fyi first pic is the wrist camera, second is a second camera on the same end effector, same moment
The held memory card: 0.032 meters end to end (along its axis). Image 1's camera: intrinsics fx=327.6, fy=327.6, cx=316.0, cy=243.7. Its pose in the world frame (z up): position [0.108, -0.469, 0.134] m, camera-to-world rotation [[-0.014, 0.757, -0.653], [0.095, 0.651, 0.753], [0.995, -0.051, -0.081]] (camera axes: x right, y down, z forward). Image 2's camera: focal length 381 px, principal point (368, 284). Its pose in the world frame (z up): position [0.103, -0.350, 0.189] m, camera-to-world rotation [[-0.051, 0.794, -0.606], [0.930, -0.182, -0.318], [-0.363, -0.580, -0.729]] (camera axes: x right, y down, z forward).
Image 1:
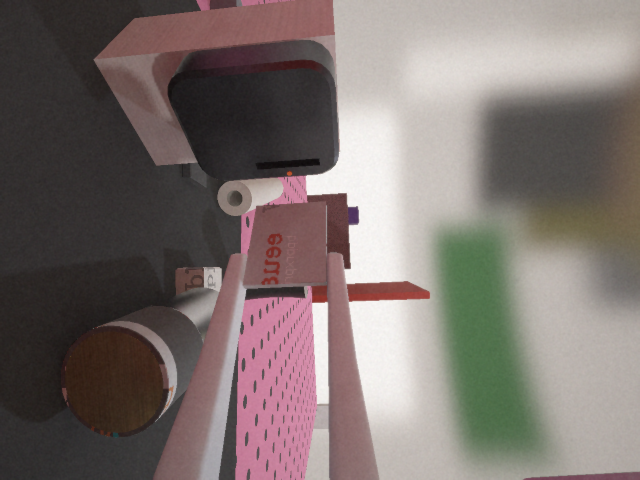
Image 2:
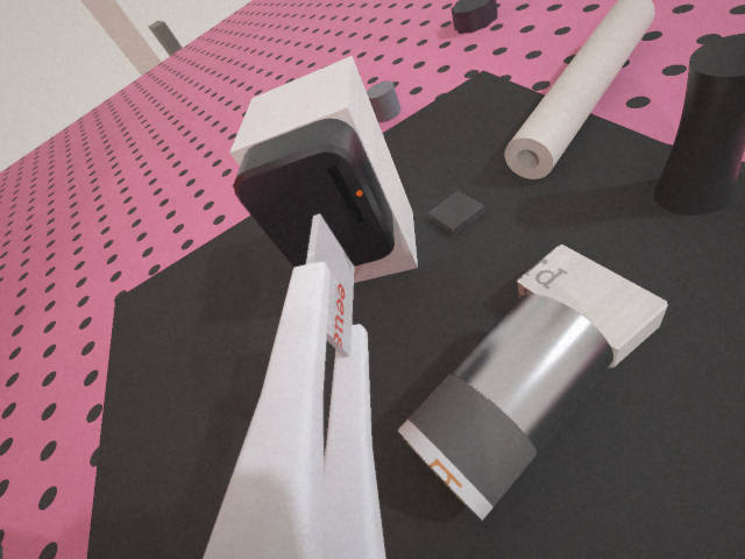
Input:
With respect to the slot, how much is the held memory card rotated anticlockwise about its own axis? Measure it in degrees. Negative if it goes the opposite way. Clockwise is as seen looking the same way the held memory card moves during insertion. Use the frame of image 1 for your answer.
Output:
0

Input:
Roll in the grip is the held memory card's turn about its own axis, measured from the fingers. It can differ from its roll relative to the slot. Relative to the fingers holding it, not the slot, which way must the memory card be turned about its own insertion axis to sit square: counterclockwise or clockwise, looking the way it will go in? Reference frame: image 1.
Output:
Clockwise

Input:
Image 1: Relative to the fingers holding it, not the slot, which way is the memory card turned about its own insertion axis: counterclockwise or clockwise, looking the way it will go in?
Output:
Counterclockwise

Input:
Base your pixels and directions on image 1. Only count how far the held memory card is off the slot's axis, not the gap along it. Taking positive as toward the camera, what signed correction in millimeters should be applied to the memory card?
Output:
-2 mm

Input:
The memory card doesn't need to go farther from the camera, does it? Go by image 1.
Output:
Yes, it does.

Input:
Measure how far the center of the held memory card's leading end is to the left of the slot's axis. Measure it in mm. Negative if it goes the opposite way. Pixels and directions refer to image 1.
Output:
-3

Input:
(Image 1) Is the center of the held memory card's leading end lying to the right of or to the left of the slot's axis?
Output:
right
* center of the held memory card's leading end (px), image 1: (291, 205)
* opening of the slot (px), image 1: (287, 164)
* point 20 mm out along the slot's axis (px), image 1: (284, 199)
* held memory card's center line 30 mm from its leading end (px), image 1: (285, 279)
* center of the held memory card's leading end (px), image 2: (335, 243)
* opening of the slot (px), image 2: (347, 196)
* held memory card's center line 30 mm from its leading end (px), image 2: (327, 329)
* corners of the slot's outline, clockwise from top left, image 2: (326, 168), (336, 165), (365, 221), (356, 223)
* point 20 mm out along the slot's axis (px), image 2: (344, 238)
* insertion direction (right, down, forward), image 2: [0.01, -0.79, 0.62]
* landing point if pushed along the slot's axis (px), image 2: (340, 191)
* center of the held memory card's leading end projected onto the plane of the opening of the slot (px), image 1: (294, 160)
